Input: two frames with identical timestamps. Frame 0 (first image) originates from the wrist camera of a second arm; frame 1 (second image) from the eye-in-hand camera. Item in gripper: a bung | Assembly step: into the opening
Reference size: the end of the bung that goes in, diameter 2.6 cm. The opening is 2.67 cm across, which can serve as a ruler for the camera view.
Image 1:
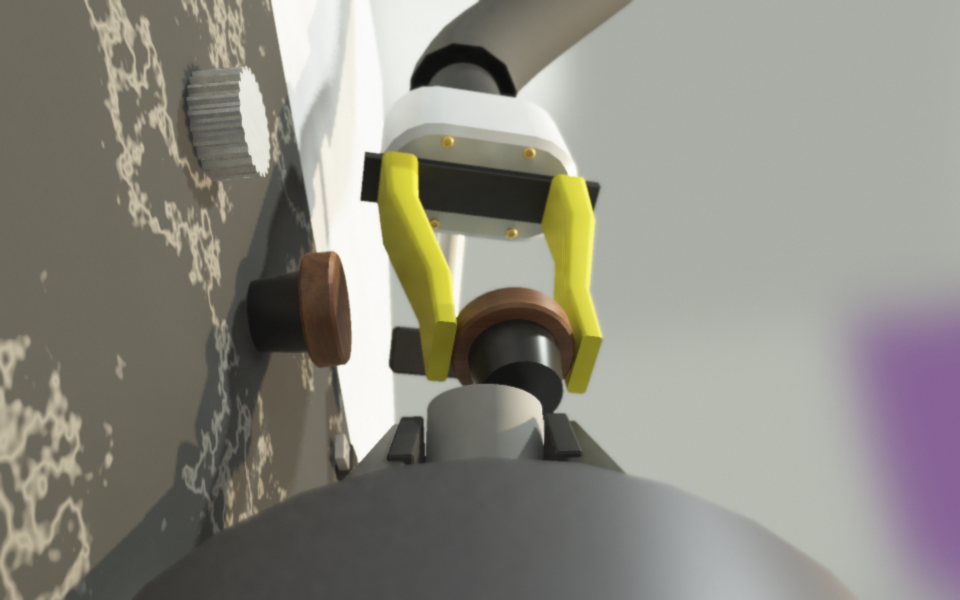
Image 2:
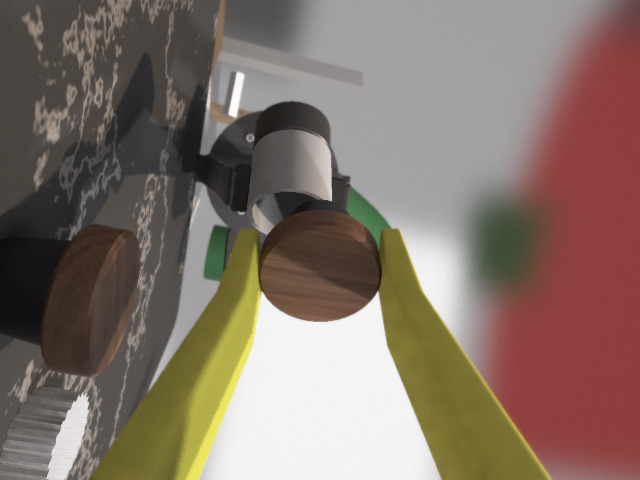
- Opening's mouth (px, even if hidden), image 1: (484, 411)
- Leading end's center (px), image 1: (521, 395)
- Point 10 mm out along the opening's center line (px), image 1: (484, 377)
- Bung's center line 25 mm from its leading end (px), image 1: (510, 340)
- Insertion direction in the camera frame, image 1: [0.00, 0.82, -0.58]
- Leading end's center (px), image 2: (319, 228)
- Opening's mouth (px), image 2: (289, 215)
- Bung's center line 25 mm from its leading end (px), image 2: (319, 275)
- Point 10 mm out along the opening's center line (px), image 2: (288, 239)
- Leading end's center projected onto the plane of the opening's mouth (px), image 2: (319, 212)
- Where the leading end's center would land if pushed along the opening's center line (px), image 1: (522, 417)
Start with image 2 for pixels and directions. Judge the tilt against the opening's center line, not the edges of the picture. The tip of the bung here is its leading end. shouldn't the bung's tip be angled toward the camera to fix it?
yes
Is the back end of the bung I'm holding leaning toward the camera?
Yes.
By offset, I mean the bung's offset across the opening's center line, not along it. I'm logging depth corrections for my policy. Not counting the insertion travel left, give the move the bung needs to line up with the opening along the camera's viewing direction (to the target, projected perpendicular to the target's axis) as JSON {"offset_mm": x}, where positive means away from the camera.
{"offset_mm": 2}
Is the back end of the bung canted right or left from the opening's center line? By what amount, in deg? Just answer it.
Left, 1 degree
